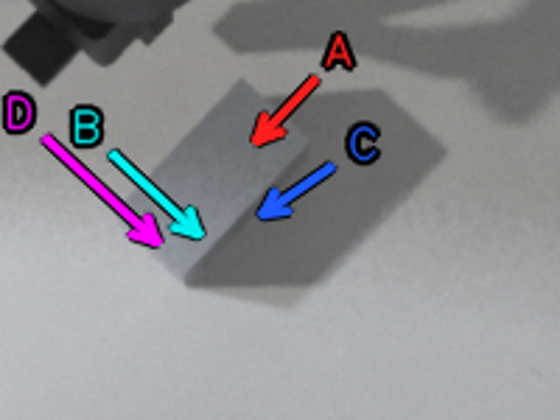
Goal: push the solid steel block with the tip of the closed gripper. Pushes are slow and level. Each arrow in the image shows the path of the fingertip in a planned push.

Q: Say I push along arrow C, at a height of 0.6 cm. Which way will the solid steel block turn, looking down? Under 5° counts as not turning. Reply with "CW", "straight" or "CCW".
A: straight
